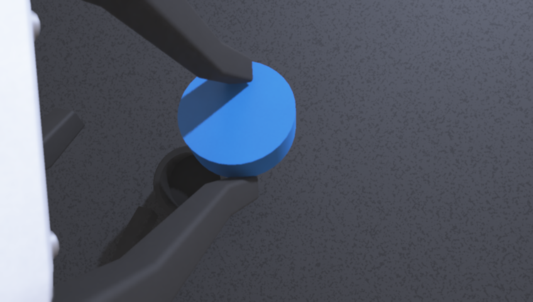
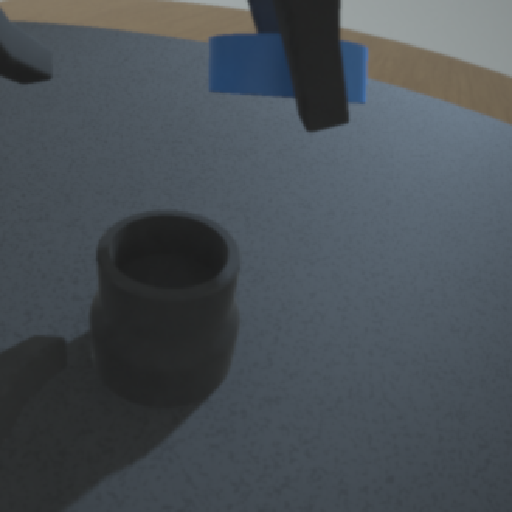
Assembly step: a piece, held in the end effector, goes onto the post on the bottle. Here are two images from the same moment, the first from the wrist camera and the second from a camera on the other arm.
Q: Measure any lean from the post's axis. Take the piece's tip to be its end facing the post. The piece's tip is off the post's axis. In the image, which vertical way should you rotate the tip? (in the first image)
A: Up
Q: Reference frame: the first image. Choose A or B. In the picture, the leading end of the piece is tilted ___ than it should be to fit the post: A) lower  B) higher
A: A
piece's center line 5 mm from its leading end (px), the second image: [287, 79]
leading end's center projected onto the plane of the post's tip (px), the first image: [252, 138]
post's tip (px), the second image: [169, 248]
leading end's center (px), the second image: [287, 96]
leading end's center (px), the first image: [241, 127]
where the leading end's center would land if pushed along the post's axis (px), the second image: [271, 206]
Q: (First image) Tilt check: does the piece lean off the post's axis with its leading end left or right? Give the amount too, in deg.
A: 0 deg
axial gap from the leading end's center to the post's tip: 38 mm
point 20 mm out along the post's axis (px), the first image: [177, 183]
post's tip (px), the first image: [189, 183]
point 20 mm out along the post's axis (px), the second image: [172, 187]
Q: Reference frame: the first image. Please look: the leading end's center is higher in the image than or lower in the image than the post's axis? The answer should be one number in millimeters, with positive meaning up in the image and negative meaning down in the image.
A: 24
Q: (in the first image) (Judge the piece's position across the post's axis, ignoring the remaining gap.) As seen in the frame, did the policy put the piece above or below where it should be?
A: Above
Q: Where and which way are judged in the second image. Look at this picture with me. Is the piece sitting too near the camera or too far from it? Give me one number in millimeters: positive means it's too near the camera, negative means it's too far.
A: -30 mm
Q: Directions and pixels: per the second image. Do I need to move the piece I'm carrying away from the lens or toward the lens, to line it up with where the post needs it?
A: I need to move it toward the lens.
